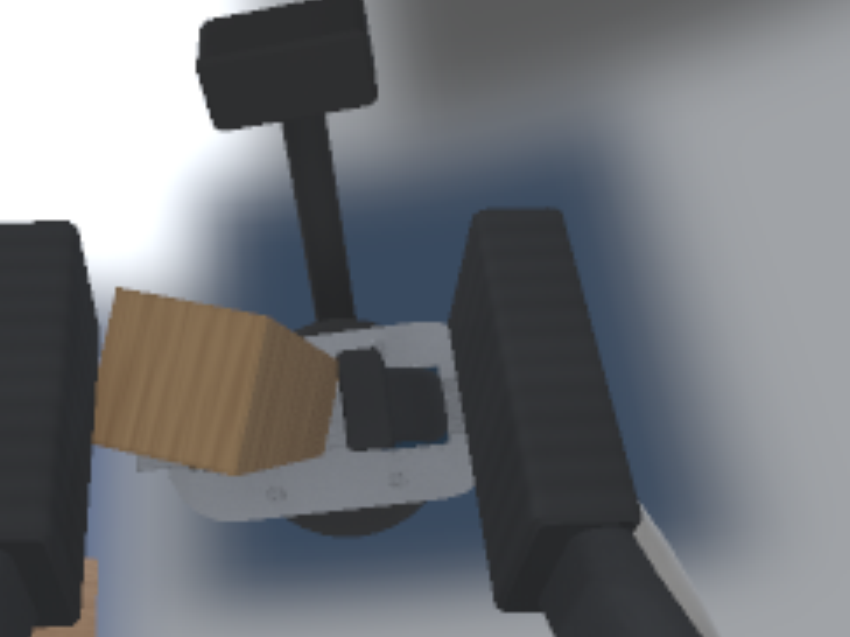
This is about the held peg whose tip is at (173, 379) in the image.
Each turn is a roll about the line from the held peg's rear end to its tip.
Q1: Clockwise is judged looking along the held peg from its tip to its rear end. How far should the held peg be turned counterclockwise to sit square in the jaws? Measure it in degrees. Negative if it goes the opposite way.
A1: +19

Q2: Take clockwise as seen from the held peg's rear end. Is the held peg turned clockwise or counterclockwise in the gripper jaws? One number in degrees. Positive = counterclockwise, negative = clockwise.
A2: +19

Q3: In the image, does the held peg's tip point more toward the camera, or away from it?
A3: Toward
